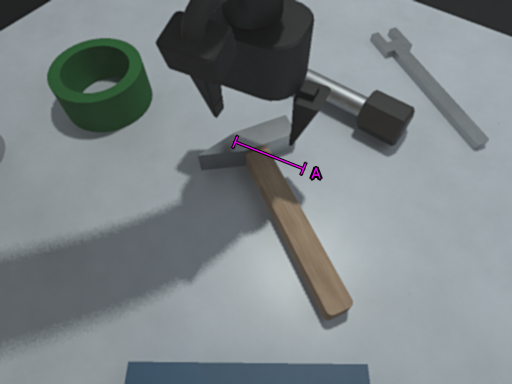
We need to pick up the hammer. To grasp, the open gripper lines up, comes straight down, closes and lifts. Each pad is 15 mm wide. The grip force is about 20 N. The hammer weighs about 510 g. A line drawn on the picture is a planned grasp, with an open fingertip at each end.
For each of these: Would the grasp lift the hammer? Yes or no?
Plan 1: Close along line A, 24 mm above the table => No
